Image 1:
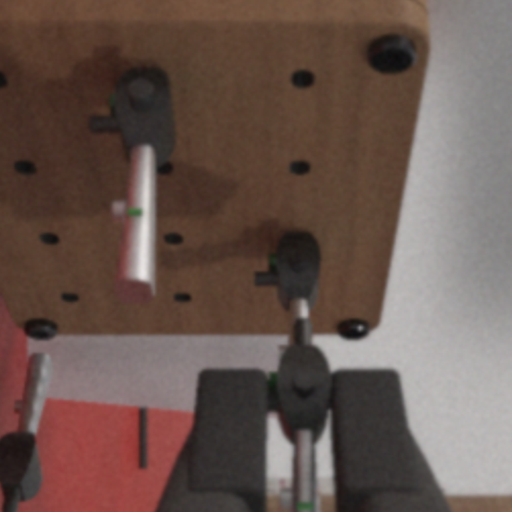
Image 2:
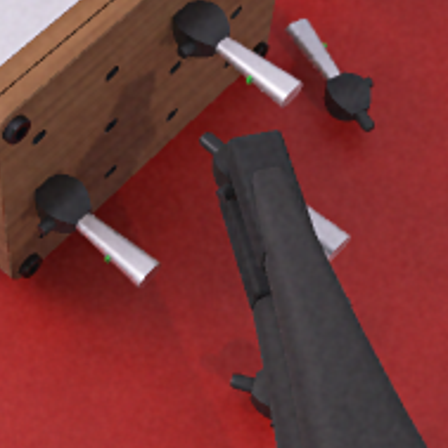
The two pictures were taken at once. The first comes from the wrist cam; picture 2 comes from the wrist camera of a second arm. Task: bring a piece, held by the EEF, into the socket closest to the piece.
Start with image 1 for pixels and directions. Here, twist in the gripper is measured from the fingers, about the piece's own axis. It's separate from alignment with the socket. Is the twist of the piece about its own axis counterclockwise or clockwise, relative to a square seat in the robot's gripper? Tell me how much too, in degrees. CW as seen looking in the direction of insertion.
Unclear from this view: somewhere between 29 degrees clockwise and 7 degrees counterclockwise. A closer look or another angle would help.
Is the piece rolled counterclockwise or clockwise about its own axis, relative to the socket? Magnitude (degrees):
Can't tell exactly from this view: somewhere between 20 degrees clockwise and 16 degrees counterclockwise. I'd look again from closer, or from another side.
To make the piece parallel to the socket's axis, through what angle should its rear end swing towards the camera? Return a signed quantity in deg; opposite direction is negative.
-2
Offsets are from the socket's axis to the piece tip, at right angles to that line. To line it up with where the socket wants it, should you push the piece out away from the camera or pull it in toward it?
Pull in
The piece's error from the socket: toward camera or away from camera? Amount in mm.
Away from camera, 1.2 mm.
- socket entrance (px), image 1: (299, 167)
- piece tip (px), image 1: (302, 321)
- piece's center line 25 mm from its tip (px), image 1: (304, 485)
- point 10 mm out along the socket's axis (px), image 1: (300, 222)
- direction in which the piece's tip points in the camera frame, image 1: [0.00, -0.83, 0.55]
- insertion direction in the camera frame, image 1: [0.00, -0.86, 0.51]
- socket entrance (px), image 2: (111, 73)
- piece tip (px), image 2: (203, 136)
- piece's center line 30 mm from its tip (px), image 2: (308, 223)
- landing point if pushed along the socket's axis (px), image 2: (115, 70)
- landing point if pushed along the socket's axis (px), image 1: (300, 171)
